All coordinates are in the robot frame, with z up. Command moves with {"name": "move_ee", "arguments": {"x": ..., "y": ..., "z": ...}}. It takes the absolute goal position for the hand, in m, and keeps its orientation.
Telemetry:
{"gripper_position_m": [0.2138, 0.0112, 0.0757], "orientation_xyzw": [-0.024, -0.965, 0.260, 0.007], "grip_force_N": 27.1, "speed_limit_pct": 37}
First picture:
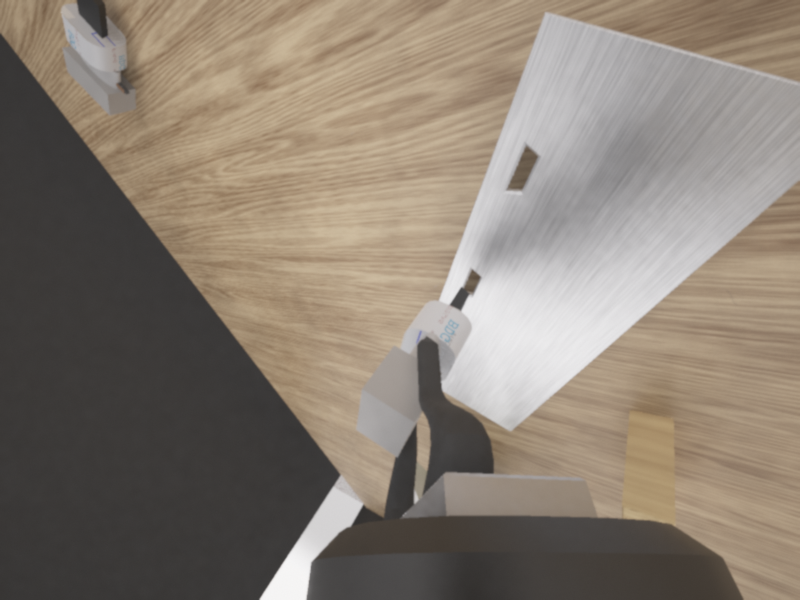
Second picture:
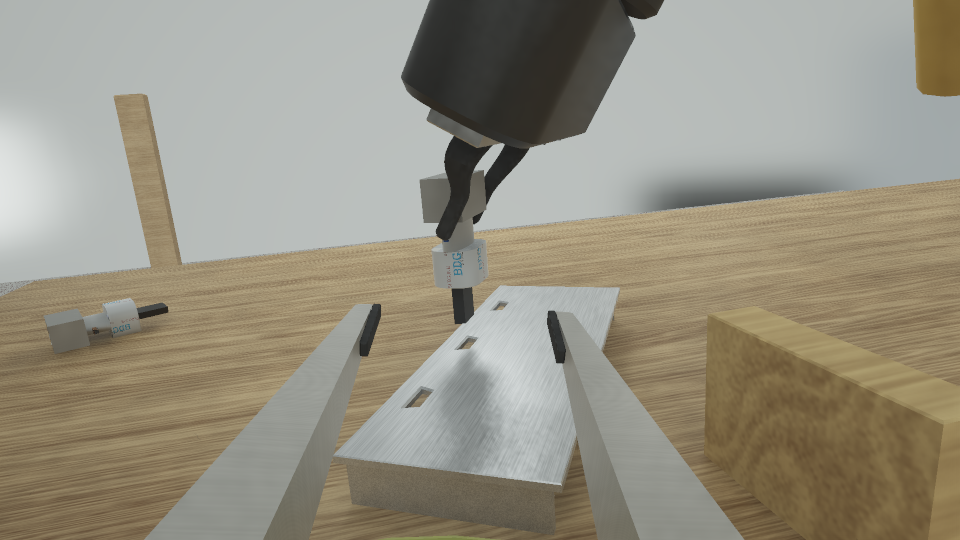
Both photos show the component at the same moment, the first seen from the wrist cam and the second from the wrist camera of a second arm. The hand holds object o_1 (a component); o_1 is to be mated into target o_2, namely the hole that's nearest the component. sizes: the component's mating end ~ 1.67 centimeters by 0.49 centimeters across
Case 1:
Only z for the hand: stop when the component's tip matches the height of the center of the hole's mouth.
{"name": "move_ee", "arguments": {"x": 0.2138, "y": 0.0112, "z": 0.0633}}
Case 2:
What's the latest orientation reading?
[-0.024, -0.965, 0.260, 0.007]
